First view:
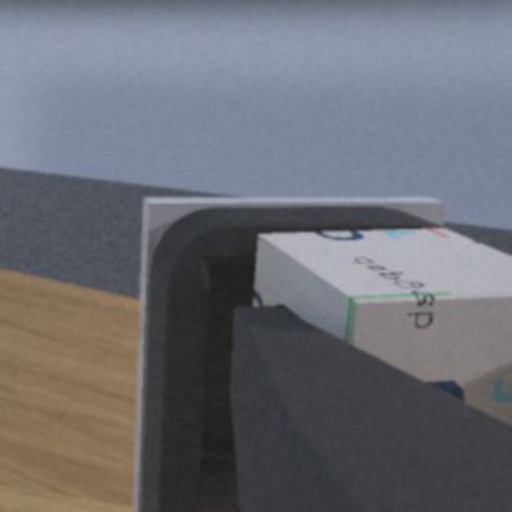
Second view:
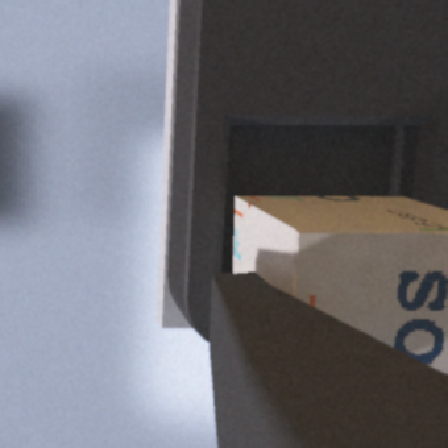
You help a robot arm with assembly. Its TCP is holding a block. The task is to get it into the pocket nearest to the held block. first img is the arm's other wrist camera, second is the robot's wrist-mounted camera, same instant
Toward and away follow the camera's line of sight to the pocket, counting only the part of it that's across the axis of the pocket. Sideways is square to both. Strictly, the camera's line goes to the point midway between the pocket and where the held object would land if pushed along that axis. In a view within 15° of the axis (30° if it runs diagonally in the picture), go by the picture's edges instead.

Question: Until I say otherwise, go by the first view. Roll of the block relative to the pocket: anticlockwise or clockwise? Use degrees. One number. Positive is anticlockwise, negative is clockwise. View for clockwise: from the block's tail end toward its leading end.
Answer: 0

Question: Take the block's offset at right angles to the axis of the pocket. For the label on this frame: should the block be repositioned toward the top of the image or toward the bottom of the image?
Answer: Bottom

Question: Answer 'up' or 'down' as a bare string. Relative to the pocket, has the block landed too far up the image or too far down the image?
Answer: up

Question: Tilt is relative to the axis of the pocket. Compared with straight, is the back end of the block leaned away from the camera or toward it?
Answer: Away from the camera
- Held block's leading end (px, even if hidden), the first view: (342, 322)
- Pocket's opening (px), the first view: (319, 375)
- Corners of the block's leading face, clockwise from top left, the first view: (259, 235), (439, 230), (418, 402), (246, 413)
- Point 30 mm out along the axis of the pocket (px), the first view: (453, 506)
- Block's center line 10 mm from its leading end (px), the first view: (384, 355)
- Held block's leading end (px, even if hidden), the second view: (314, 276)
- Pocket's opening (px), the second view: (323, 223)
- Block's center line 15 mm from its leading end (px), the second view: (363, 310)
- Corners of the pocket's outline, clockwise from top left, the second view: (234, 126), (427, 127), (408, 314), (223, 316)
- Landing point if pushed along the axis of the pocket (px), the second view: (309, 273)
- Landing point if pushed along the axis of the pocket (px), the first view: (336, 318)
